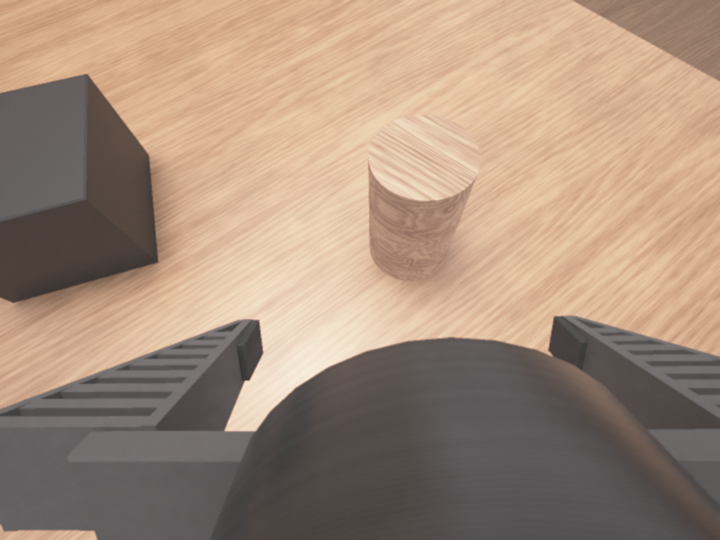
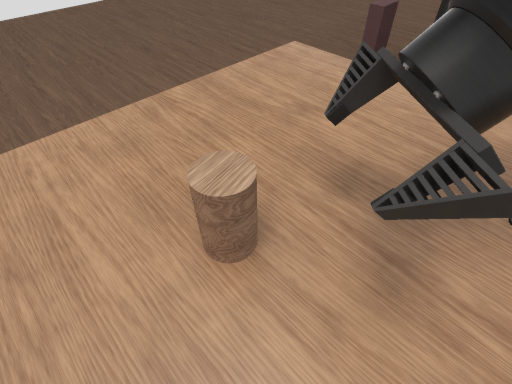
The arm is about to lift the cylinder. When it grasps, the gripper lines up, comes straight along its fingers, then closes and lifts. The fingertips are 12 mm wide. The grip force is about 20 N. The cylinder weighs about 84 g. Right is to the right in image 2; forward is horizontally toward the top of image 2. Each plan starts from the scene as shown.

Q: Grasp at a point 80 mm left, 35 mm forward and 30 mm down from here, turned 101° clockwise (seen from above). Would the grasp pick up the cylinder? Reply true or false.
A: true

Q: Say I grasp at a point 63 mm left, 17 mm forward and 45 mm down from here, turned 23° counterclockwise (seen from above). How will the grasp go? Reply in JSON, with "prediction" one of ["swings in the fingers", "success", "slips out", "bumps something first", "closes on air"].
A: {"prediction": "slips out"}

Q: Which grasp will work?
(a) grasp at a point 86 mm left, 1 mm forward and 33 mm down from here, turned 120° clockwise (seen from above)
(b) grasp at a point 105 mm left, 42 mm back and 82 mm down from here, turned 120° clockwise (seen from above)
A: (a)

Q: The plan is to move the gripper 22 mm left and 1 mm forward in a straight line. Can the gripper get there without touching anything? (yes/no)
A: yes

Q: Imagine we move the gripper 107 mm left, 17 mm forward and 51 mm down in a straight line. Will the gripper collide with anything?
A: Yes

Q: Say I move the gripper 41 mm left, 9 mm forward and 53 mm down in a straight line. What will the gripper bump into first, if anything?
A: Nothing

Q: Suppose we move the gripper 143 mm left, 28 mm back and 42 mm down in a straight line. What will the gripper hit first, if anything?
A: The cylinder
